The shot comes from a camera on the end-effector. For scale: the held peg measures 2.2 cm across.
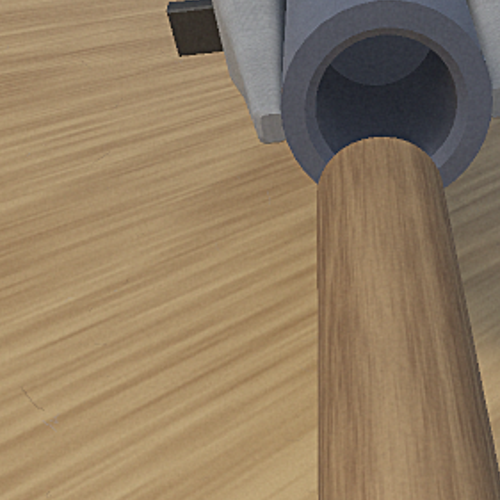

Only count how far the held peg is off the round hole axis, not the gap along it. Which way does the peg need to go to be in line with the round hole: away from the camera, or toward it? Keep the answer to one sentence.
It needs to go toward the camera.
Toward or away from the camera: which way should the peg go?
Toward the camera
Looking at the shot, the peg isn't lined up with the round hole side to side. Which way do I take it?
Right
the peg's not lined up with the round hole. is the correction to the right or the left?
to the right
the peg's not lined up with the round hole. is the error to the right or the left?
to the left
